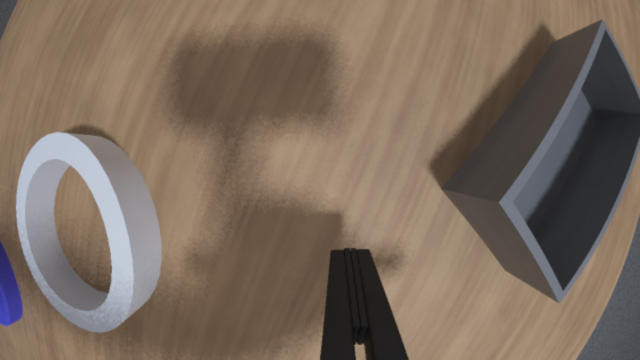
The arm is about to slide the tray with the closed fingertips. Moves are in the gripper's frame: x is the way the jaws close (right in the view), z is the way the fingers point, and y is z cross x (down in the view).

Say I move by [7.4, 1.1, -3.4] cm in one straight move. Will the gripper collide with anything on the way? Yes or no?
No
